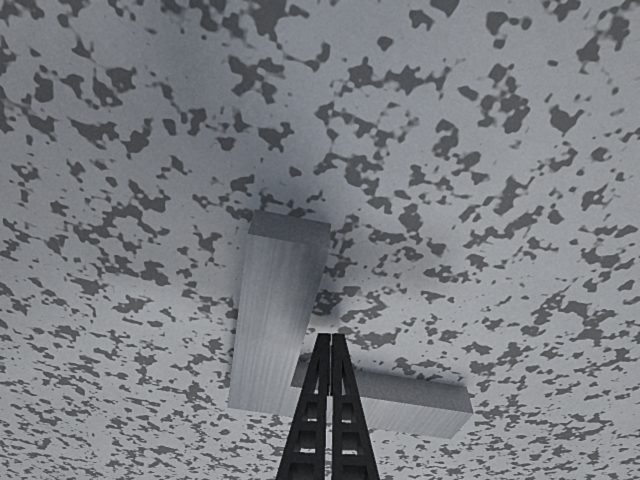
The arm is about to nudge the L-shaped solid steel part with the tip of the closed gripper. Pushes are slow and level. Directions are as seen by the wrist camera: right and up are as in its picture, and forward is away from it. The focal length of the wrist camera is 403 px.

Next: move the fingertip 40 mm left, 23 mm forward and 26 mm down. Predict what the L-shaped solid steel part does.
It slides, and turns counterclockwise by about 30° (seen from above).
